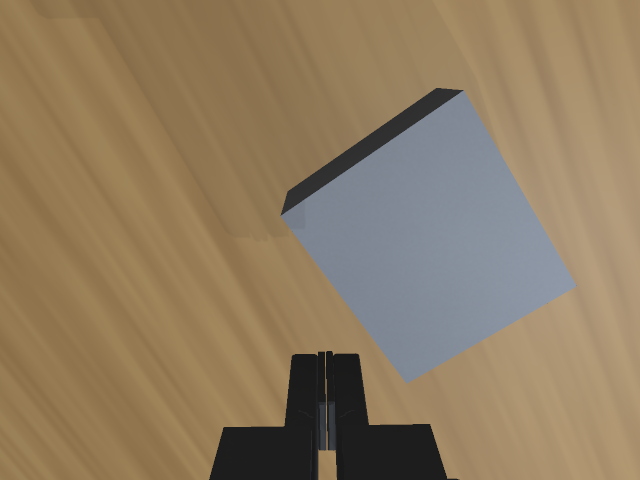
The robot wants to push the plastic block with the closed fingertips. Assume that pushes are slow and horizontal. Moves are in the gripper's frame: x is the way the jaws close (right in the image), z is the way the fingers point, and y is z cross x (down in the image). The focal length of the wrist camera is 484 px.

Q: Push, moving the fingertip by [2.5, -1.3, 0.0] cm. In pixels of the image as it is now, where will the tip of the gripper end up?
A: [424, 324]

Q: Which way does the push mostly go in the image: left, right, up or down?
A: right

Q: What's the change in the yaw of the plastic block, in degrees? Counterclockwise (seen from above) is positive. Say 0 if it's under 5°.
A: 26

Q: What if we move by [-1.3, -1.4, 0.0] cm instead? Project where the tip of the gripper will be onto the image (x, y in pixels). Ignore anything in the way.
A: [272, 325]
